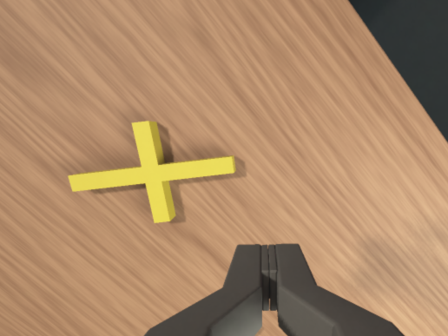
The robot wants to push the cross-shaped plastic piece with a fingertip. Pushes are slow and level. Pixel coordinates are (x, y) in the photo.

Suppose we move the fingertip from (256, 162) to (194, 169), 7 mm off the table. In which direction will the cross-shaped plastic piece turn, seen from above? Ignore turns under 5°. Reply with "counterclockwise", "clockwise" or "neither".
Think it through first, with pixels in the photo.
In the photo, it goes mostly left.
The center of mass is at (155, 172).
The push's line passes through the center of mass.
Pushing left, through the center of mass, slides it with almost no turn.
Answer: neither
